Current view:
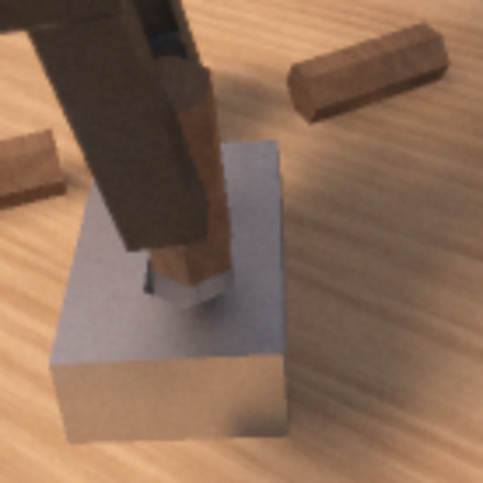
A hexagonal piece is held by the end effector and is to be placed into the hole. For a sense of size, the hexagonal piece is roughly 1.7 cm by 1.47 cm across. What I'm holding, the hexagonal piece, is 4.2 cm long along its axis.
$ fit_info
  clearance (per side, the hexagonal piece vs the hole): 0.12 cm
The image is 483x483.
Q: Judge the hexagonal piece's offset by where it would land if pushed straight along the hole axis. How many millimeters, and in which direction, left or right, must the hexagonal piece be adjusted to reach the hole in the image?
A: 1.1 mm, left

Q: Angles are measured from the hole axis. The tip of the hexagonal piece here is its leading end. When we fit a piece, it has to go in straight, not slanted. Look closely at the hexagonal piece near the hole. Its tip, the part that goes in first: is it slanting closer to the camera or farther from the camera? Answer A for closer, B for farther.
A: B
